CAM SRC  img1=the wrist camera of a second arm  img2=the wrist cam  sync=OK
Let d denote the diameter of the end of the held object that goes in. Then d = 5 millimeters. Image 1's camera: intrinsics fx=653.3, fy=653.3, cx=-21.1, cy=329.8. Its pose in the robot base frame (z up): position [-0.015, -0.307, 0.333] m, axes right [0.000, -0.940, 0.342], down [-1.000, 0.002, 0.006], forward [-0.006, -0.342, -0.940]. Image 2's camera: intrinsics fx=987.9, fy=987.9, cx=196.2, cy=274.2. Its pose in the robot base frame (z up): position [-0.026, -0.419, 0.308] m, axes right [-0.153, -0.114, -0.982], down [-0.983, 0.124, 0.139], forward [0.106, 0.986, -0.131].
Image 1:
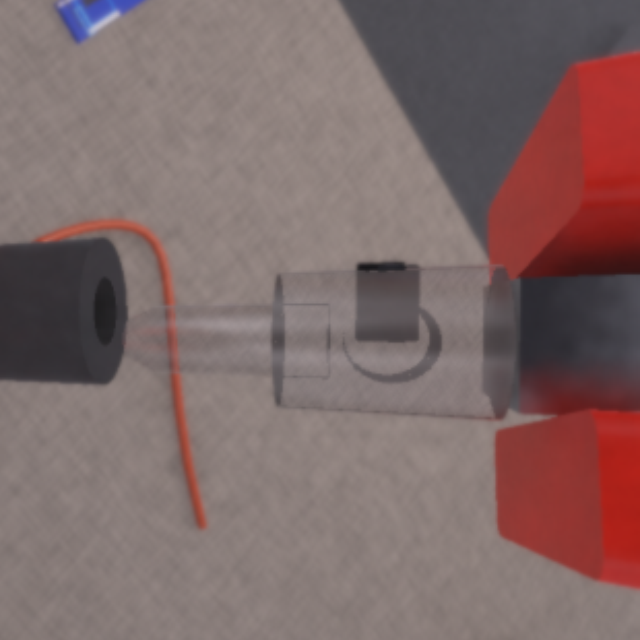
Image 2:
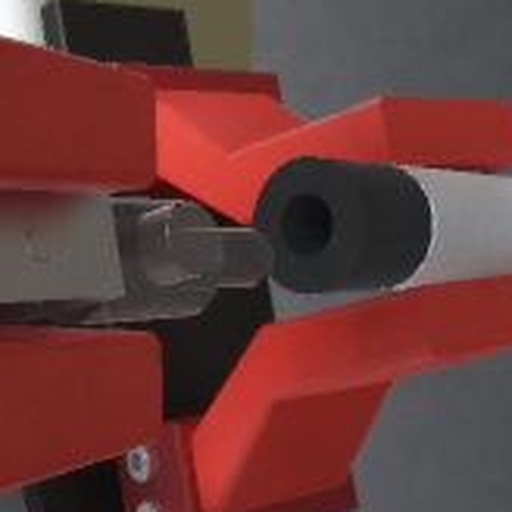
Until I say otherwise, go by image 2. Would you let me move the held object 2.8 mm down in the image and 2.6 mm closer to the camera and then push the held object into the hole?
Not yet. That move goes the wrong way. Shift the held object 2.8 mm up in the image and 2.6 mm closer to the camera. Then slide it straight in.
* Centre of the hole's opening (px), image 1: (105, 311)
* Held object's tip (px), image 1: (128, 338)
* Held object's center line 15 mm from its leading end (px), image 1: (357, 341)
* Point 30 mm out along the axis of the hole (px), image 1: (592, 306)
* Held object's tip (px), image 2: (262, 256)
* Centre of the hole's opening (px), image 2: (305, 225)
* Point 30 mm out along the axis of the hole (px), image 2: (33, 220)
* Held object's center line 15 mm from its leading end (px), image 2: (139, 259)
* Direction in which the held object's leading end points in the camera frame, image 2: [0.67, -0.03, 0.74]
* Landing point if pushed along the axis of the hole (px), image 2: (282, 256)
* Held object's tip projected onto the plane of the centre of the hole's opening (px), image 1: (92, 338)
